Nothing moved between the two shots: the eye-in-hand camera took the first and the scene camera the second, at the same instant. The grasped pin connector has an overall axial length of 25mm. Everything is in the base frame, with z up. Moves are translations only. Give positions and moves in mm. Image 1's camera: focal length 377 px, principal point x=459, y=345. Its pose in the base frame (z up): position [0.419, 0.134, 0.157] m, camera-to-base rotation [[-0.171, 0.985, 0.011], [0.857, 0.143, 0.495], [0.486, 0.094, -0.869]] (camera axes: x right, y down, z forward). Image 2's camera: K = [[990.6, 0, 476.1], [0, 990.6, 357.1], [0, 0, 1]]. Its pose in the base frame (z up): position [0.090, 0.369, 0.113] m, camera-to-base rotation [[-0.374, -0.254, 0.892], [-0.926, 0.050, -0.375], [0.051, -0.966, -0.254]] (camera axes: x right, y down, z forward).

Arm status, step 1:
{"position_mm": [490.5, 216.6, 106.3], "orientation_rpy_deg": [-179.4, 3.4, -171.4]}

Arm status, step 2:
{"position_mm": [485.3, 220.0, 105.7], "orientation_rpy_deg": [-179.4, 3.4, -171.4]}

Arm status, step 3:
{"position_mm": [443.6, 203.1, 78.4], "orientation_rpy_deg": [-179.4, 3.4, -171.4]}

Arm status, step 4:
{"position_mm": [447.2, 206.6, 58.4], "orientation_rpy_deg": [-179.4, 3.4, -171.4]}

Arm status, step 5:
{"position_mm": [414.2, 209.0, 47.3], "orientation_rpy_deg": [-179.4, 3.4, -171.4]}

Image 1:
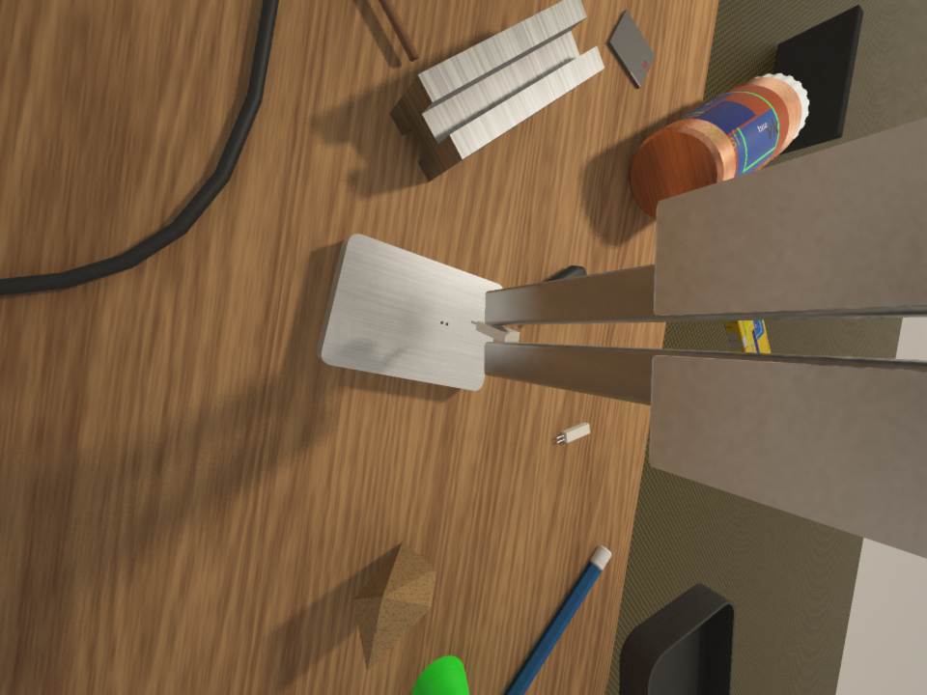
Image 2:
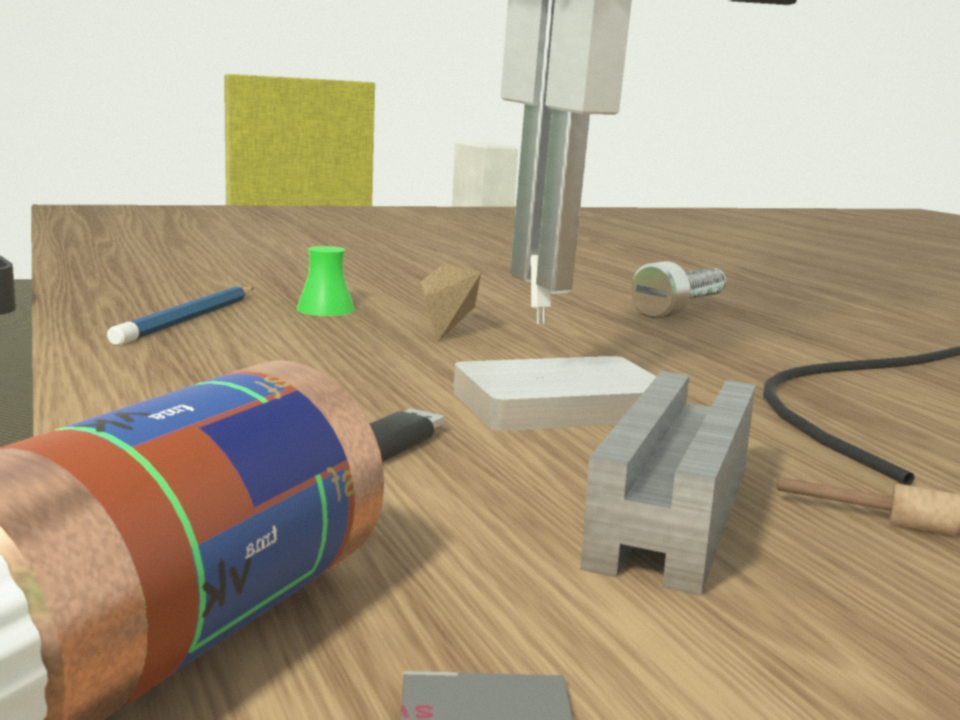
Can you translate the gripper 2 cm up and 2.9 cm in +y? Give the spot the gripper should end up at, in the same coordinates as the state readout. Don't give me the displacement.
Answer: [414.2, 238.0, 67.3]
